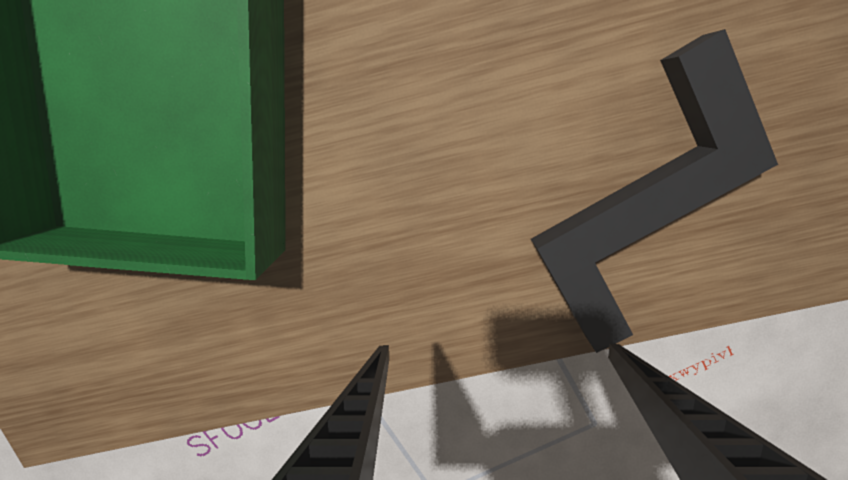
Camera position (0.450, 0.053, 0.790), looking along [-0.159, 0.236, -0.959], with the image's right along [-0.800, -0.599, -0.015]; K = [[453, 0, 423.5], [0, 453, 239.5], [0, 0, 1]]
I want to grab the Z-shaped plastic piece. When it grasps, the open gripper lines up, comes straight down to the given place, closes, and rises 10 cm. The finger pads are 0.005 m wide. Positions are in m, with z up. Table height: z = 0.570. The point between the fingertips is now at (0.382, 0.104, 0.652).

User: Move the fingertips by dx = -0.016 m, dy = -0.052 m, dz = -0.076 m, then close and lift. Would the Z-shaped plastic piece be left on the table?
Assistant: Yes.

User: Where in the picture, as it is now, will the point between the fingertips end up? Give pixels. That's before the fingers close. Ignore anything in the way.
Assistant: (569, 211)

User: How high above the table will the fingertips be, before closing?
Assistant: 0.006 m
